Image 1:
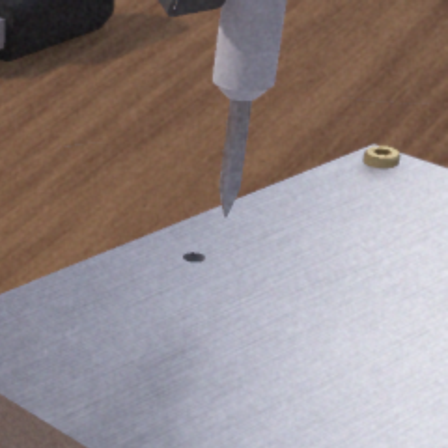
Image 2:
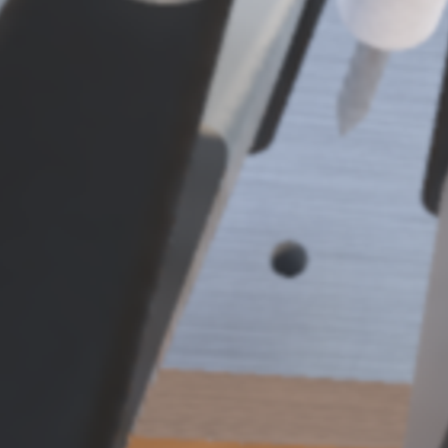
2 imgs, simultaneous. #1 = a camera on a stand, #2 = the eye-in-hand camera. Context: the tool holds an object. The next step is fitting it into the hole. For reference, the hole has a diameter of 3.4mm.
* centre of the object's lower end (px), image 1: (225, 216)
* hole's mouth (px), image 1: (194, 257)
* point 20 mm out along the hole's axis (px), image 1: (207, 128)
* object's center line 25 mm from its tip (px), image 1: (248, 39)
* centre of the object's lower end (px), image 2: (342, 134)
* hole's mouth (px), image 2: (289, 259)
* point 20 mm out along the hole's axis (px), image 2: (336, 140)
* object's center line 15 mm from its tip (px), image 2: (377, 37)
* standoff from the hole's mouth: 10 mm
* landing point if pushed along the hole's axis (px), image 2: (320, 189)
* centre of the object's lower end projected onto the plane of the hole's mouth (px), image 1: (218, 277)
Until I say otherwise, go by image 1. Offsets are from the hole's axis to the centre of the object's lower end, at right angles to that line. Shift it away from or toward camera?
Away
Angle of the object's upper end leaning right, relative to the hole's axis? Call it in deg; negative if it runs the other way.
1
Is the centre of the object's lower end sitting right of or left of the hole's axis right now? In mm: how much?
right, 4 mm
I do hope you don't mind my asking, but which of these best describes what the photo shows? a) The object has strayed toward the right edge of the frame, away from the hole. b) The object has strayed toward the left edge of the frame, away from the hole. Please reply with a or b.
a
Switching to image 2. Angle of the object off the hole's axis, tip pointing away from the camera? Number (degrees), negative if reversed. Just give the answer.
0
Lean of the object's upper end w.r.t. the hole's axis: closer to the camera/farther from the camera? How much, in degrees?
0°
